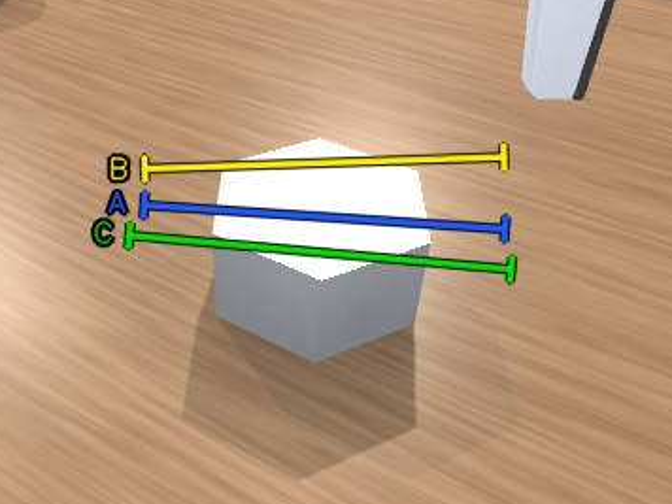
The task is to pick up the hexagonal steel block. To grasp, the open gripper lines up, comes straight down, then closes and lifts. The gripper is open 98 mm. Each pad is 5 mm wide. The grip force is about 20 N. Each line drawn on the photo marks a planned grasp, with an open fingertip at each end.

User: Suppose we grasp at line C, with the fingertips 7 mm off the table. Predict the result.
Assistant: It's held firmly, and lifts cleanly.
